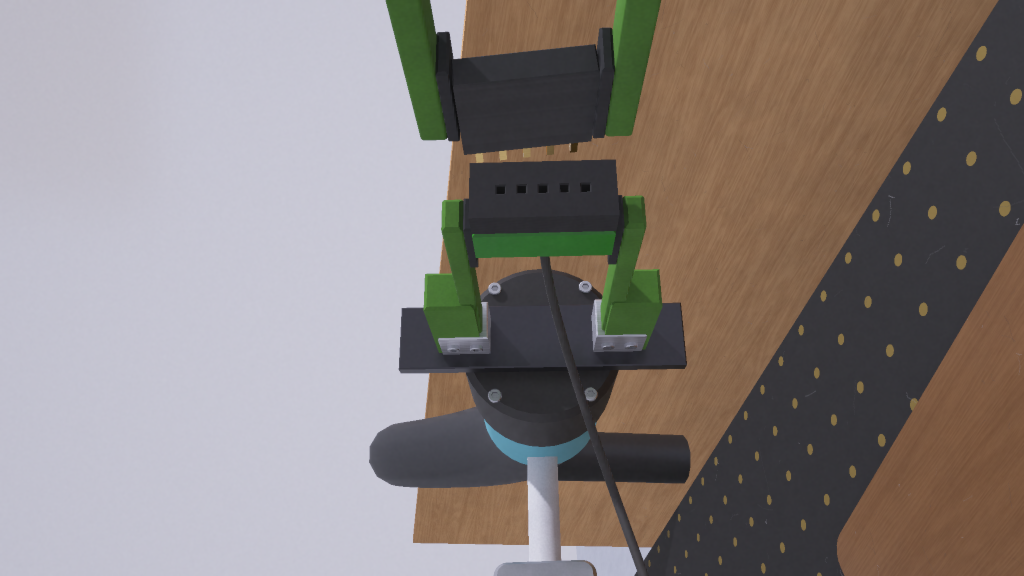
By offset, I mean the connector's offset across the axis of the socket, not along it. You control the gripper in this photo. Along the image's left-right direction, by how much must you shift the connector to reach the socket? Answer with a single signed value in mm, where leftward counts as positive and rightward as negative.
-4 mm
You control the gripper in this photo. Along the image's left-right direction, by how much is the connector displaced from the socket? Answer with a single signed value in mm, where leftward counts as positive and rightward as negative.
+4 mm
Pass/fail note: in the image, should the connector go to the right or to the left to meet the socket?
To the right
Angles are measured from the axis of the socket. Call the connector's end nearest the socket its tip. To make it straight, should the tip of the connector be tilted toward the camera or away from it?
The tip should be tilted 2.2° toward the camera.
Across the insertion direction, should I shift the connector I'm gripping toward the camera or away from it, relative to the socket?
I should shift it away from the camera.
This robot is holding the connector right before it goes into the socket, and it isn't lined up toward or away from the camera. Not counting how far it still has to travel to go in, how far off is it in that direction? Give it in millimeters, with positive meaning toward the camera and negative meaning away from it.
+2 mm
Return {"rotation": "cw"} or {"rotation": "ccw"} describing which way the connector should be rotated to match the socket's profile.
{"rotation": "cw"}
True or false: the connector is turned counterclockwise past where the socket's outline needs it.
True
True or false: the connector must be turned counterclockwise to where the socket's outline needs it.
False
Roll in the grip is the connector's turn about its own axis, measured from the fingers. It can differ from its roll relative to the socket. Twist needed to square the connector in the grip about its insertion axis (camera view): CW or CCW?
CW
